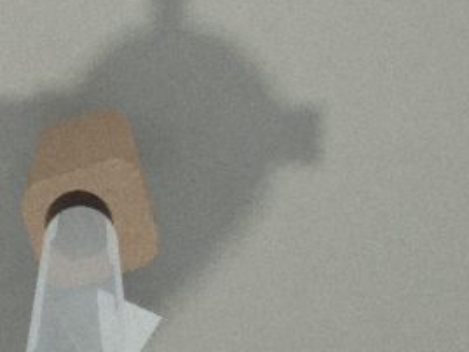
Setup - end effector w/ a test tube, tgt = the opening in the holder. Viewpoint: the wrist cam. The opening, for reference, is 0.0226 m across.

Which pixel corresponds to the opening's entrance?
(78, 224)

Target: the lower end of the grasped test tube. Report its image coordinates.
(80, 242)

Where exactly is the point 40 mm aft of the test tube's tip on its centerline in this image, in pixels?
(78, 316)

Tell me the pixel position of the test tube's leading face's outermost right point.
(113, 243)

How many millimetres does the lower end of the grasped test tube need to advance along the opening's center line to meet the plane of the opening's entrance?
23 mm

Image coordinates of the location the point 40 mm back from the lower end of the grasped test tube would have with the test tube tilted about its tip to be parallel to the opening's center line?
(78, 322)

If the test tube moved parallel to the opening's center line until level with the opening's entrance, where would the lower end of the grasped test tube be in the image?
(81, 210)

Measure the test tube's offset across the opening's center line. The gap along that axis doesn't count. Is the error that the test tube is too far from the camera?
No

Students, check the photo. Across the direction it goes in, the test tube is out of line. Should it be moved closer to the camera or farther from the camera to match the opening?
Farther

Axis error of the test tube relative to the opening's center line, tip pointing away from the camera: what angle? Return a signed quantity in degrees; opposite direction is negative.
2
